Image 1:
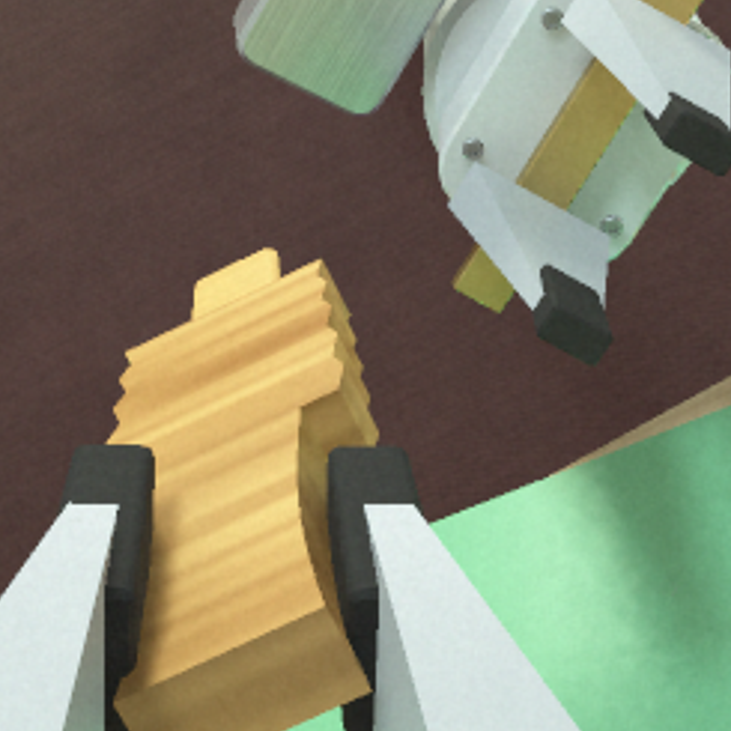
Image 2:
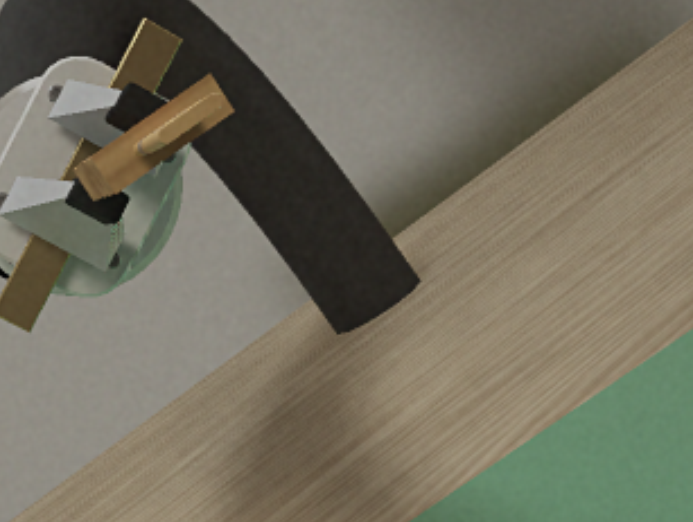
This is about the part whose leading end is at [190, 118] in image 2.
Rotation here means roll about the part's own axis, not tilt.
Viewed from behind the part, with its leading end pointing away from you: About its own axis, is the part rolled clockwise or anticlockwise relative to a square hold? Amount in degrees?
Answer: anticlockwise, 27°
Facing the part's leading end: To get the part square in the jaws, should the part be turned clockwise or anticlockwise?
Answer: anticlockwise
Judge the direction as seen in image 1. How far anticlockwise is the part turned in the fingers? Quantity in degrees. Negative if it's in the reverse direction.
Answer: 27
